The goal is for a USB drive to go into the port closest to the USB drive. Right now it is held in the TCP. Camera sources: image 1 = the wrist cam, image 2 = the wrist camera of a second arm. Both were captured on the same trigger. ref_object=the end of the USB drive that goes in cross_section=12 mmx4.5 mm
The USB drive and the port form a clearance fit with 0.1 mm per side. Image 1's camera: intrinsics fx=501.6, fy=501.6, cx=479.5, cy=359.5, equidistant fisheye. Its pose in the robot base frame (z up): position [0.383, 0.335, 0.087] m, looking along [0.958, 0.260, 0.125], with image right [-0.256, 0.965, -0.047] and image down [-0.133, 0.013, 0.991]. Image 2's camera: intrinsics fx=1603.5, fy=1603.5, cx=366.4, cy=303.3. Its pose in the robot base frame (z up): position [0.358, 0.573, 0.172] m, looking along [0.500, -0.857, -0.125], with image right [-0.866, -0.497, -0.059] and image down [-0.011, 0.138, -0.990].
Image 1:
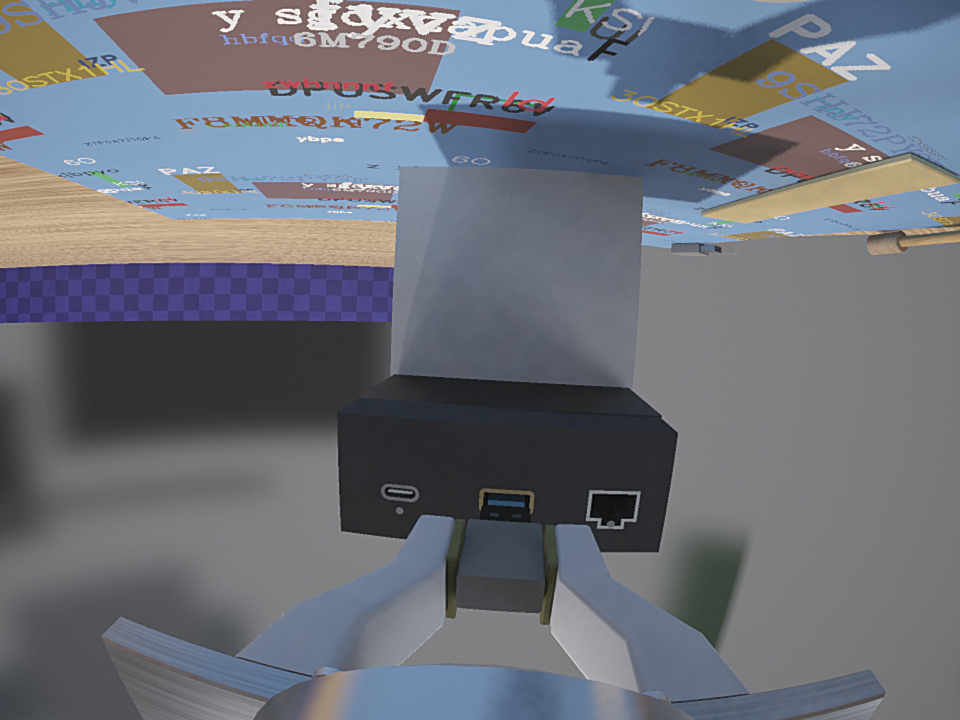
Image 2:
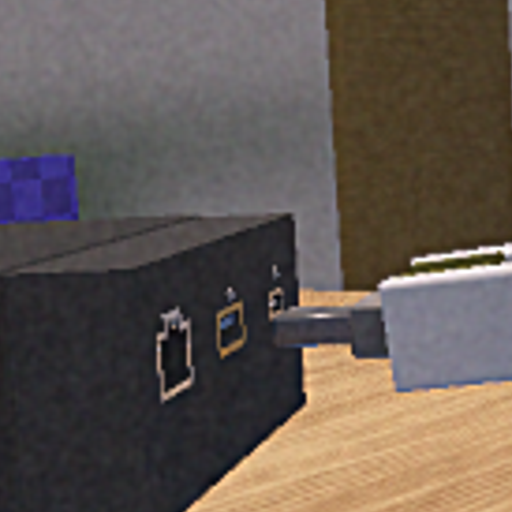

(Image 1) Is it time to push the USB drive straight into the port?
Yes. It's lined up and straight, so push it straight in.

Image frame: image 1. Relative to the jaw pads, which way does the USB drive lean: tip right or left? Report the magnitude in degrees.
0 degrees
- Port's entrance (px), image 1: [506, 501]
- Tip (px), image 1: [505, 514]
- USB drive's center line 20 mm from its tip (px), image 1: [502, 552]
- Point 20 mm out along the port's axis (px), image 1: [503, 535]
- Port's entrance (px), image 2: [231, 328]
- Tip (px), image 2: [282, 326]
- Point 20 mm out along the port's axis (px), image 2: [360, 324]
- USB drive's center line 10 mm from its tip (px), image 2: [347, 325]
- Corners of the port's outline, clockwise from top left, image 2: [219, 318], [240, 307], [242, 337], [221, 350]
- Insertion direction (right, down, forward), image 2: [-0.98, 0.03, 0.19]
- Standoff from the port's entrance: 8.1 mm
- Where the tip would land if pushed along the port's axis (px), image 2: [231, 328]
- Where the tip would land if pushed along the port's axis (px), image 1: [506, 501]
